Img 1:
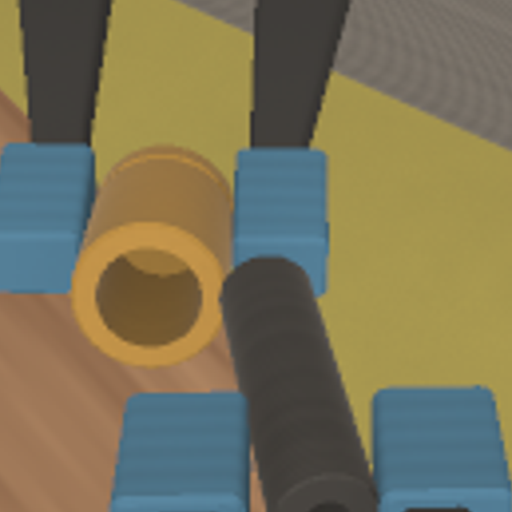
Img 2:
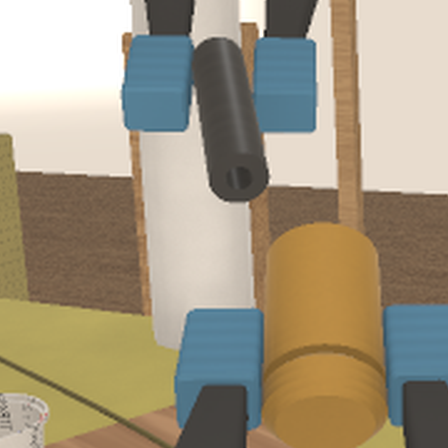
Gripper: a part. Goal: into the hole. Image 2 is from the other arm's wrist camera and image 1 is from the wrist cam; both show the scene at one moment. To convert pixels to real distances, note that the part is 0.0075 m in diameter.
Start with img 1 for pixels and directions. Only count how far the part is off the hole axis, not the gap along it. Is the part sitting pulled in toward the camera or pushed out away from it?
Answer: Pulled in toward the camera, 5.3 mm.
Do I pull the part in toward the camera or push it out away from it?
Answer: Push it out away from the camera, 5.3 mm.
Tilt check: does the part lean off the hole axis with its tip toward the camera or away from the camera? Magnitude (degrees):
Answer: Toward, 7°
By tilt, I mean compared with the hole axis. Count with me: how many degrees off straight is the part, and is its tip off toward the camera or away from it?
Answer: 7 degrees, toward the camera.
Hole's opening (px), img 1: [149, 298]
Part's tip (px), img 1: [266, 297]
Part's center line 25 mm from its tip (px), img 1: [315, 477]
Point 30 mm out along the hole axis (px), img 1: [118, 455]
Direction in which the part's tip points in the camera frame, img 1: [-0.18, -0.49, 0.85]
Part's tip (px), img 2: [239, 178]
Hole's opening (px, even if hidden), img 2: [322, 260]
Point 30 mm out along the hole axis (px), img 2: [319, 101]
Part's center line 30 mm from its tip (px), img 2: [217, 60]
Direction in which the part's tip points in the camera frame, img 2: [0.18, 0.61, -0.77]
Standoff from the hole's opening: 10.0 mm
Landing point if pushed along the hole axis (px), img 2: [236, 236]
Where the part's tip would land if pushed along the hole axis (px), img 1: [267, 253]
